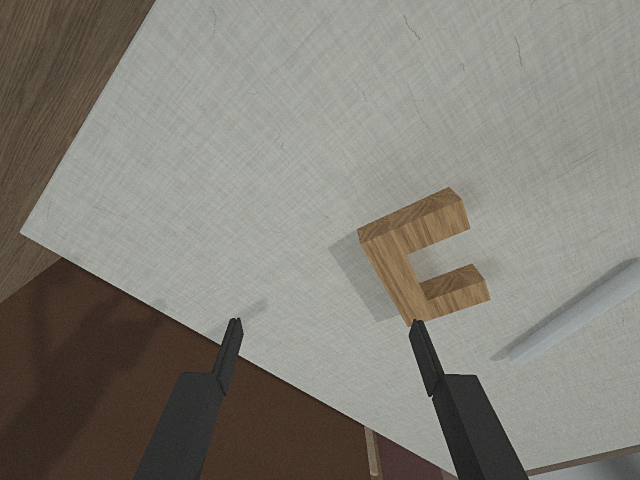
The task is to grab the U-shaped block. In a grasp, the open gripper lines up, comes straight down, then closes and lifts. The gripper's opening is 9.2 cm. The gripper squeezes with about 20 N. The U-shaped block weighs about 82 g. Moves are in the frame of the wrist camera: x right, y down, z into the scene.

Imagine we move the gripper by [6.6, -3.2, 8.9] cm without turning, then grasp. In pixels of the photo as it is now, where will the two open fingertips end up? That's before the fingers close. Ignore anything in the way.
[346, 256] and [450, 258]

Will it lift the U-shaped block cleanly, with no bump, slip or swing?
Yes.
